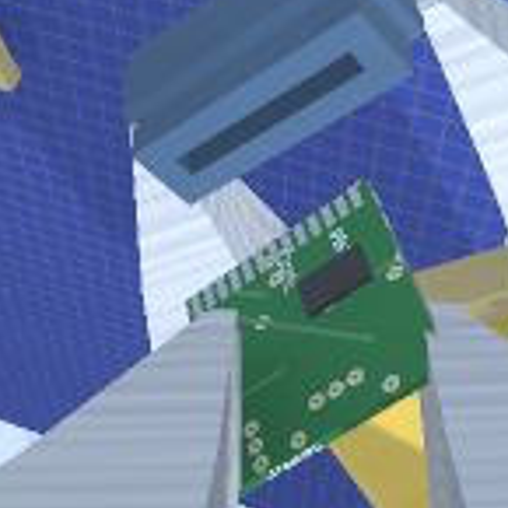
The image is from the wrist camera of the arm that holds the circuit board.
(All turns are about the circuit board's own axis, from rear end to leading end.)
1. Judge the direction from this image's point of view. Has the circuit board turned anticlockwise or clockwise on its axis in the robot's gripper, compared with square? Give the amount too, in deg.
anticlockwise, 31 degrees
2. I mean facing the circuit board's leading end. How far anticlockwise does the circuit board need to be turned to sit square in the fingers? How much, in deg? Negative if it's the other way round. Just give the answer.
31
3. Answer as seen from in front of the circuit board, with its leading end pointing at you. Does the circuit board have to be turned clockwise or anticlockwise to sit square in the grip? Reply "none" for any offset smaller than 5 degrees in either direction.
anticlockwise
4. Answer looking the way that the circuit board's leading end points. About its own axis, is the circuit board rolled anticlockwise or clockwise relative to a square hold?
anticlockwise
